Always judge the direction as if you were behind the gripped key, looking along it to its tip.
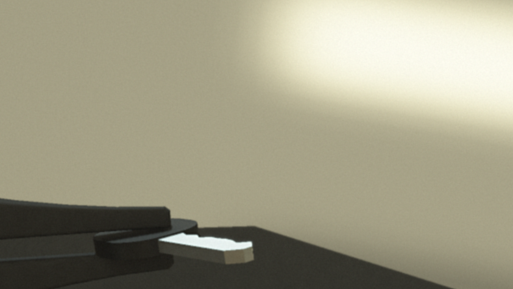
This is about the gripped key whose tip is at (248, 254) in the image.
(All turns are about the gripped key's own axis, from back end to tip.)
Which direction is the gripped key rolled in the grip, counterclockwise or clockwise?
Clockwise
